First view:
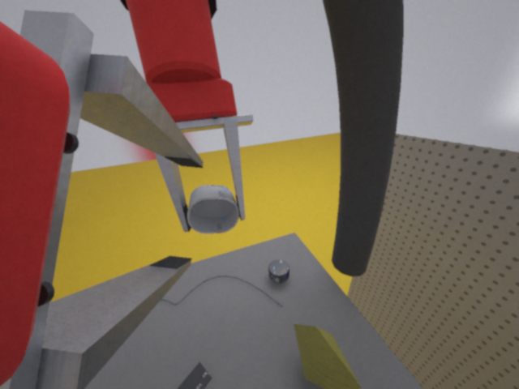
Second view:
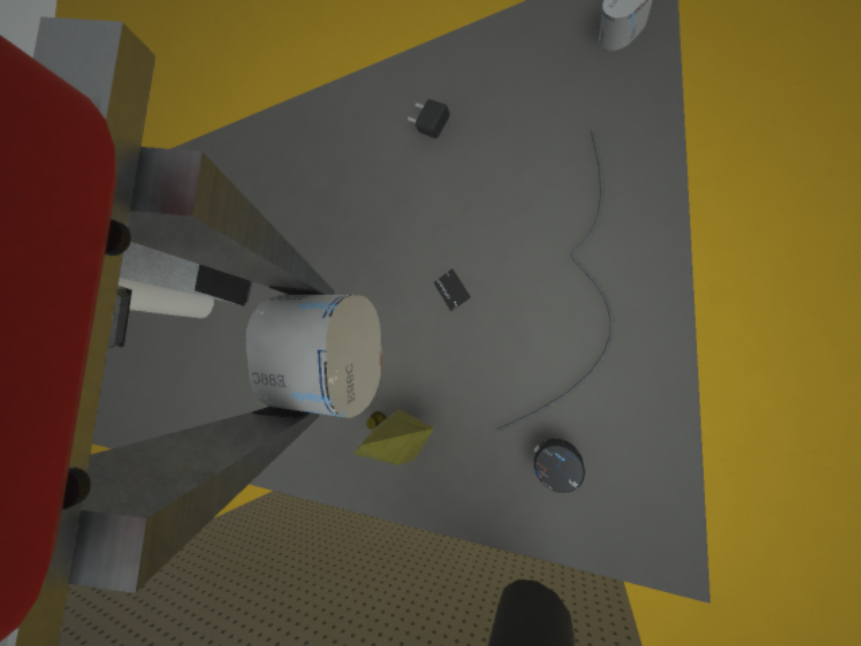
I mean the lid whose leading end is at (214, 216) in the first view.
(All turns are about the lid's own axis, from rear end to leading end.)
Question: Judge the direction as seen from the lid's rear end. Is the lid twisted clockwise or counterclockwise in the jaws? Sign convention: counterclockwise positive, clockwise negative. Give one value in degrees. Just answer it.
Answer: 13
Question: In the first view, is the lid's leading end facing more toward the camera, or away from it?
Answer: toward
